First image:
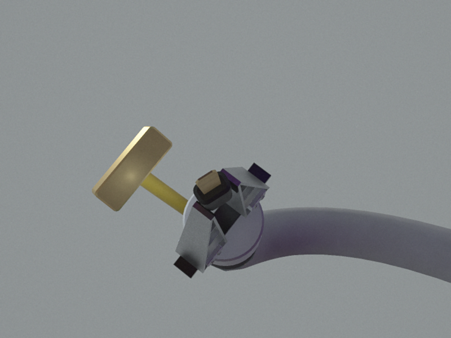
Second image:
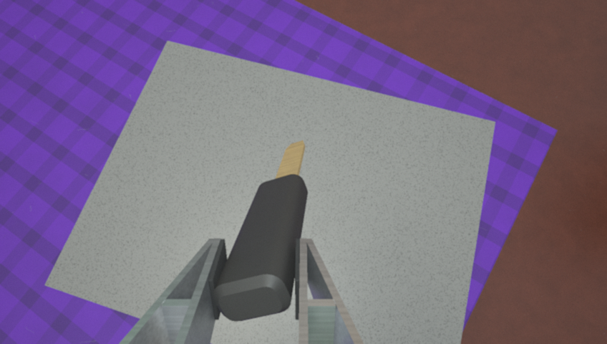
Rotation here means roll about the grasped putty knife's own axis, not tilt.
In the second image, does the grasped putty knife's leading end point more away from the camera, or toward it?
away

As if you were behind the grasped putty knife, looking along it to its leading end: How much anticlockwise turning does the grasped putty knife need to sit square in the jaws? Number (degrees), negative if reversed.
-20
